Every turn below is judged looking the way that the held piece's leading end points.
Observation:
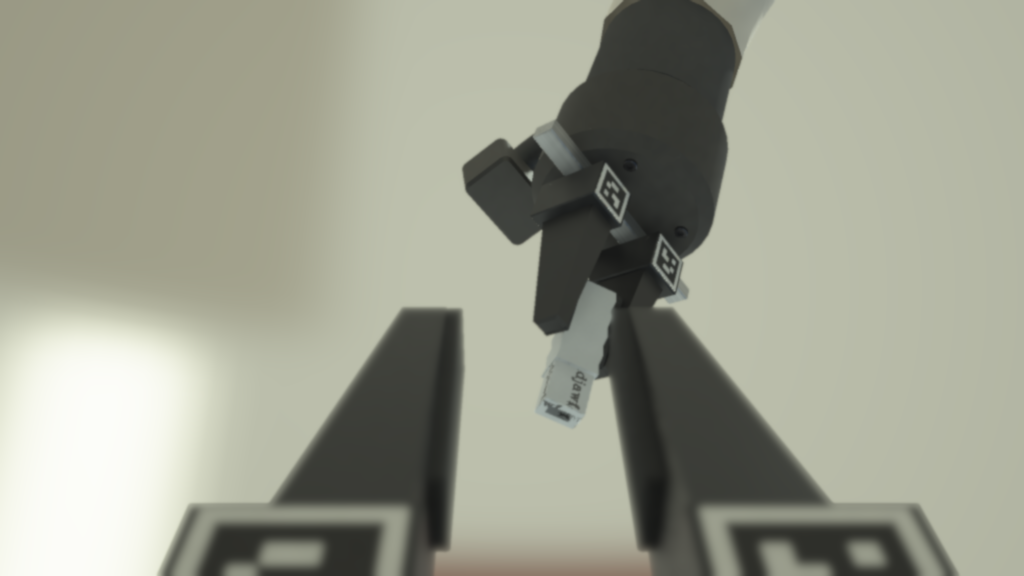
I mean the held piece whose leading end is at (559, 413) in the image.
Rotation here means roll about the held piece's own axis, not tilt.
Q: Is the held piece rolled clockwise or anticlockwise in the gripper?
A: clockwise
